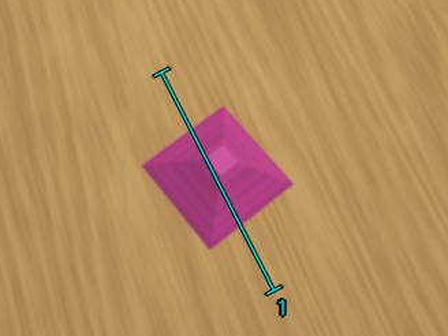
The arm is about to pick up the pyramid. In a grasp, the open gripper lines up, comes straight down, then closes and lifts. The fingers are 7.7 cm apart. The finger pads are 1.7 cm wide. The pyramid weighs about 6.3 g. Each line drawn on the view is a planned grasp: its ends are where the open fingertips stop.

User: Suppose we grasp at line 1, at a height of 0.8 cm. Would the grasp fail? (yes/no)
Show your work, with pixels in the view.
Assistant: Open fingertips: (161, 72) and (273, 290)
Way in: clear.
The fingers overlap it by 0.6 cm from their tips.
They meet a corner or a slope.
That's too steep for friction to hold.
Answer: yes
